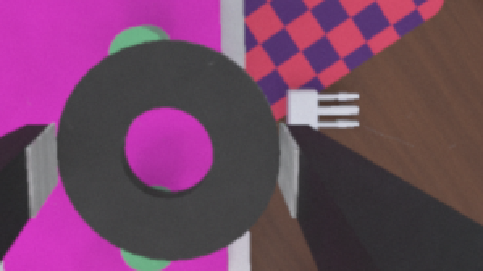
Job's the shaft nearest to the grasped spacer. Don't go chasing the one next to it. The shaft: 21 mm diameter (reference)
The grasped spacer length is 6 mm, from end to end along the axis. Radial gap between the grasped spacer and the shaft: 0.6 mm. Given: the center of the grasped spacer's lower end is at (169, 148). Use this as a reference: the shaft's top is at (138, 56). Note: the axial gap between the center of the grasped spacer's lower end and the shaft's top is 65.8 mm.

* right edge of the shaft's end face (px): (167, 56)
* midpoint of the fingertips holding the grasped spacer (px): (167, 152)
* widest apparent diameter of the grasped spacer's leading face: 217 px
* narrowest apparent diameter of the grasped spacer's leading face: 209 px
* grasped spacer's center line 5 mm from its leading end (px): (166, 153)
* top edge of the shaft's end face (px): (137, 27)
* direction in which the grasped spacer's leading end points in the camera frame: [0.10, -0.15, 0.98]
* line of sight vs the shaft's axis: 7°
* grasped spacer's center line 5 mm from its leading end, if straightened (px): (168, 153)
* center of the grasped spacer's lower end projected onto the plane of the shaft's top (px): (177, 104)

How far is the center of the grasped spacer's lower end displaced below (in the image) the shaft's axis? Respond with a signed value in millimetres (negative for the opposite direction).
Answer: +17

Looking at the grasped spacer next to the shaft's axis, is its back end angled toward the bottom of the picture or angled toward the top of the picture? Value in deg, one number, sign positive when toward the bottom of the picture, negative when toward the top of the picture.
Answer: 0

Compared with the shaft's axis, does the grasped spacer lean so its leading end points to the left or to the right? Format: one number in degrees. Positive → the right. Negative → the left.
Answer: +5
